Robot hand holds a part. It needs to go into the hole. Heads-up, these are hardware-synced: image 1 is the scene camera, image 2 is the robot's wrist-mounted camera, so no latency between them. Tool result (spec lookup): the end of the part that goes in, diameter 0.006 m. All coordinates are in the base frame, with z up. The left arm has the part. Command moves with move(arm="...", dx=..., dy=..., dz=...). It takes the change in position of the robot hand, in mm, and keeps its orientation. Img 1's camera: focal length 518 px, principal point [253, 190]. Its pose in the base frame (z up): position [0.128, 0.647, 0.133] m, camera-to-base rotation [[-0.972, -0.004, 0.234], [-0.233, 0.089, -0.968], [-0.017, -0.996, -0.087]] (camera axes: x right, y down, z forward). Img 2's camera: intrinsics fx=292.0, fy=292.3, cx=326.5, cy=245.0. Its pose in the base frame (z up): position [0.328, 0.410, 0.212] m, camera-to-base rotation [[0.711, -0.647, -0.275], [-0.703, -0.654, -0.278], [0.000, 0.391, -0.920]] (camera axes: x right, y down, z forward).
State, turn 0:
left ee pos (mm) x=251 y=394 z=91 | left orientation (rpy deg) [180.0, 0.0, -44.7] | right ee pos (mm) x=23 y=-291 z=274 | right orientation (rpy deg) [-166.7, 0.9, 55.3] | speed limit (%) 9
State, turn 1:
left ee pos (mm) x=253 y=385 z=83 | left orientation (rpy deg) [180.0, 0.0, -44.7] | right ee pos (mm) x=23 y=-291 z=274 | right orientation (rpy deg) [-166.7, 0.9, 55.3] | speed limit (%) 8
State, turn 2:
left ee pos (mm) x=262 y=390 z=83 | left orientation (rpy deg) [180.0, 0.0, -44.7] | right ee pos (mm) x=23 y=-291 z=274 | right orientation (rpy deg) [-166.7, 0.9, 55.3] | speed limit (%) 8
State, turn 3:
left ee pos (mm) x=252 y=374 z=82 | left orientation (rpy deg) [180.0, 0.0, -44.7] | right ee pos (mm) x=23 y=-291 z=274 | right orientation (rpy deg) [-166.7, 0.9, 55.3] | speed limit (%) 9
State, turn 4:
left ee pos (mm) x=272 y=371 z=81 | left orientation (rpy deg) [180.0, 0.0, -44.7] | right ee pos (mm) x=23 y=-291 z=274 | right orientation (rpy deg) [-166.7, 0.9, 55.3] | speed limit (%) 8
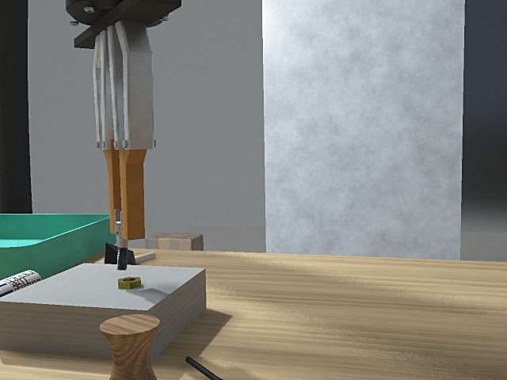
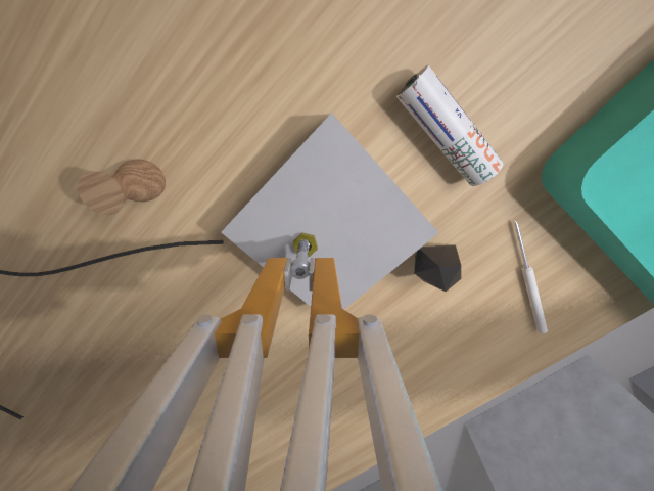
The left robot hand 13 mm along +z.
move(arm="left", dx=0, dy=0, dz=13)
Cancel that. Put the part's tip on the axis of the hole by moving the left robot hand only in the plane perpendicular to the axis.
move(arm="left", dx=-3, dy=-3, dz=0)
